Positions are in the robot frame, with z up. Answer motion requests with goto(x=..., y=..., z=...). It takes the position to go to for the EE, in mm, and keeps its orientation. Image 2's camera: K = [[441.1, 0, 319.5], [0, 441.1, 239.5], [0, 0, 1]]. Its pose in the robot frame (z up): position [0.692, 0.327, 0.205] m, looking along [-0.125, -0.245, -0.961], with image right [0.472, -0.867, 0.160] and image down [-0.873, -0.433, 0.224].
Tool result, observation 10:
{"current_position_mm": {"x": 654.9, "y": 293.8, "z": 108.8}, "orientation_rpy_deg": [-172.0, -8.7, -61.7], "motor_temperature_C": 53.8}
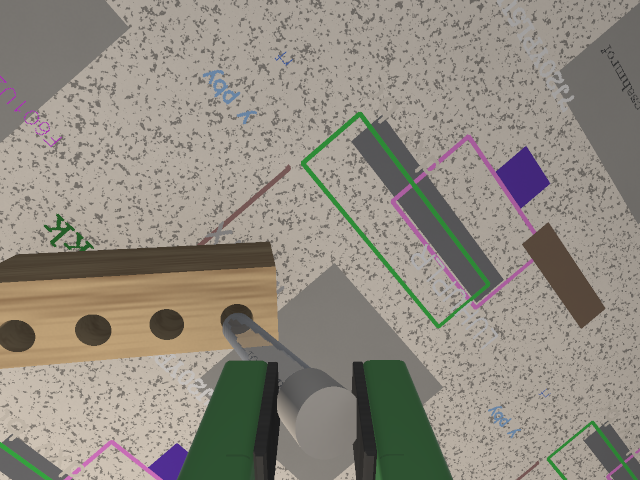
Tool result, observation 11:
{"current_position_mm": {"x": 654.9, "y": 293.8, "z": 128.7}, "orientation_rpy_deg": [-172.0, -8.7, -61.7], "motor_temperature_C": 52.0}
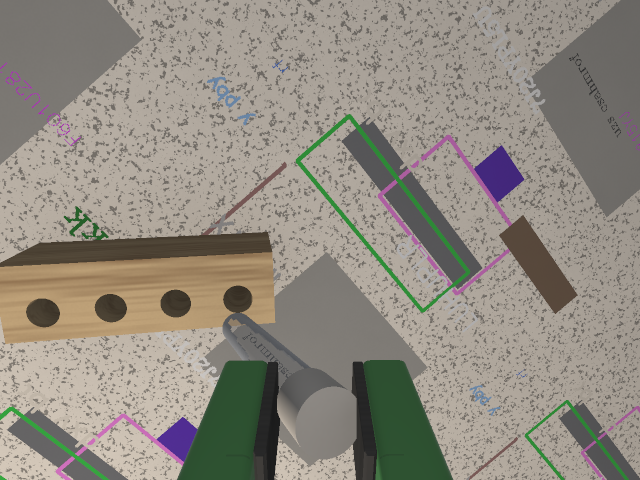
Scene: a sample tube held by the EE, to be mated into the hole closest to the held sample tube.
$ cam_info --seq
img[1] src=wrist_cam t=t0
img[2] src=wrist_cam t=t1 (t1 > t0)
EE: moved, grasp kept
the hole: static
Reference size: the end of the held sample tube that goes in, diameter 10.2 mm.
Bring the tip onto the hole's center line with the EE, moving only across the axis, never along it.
goto(x=655.7, y=294.3, z=128.7)
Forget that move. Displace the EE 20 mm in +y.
goto(x=654.9, y=313.8, z=128.7)
